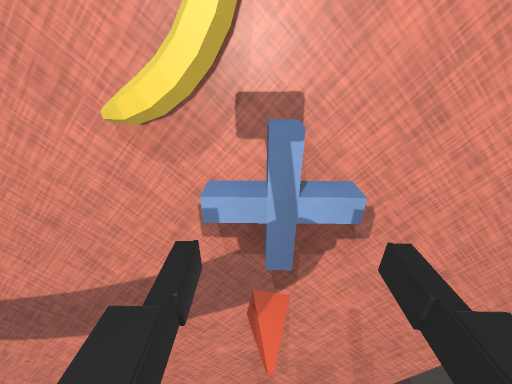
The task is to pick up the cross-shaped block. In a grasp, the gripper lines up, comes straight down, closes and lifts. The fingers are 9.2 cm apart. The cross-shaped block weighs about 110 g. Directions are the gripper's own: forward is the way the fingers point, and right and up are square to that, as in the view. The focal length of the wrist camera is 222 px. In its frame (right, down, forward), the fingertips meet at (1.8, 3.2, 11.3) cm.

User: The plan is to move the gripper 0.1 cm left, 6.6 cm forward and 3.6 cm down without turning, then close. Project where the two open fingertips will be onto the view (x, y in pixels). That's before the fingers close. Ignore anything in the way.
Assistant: (222, 231) and (331, 232)

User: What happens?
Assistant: It's held firmly, and lifts cleanly.
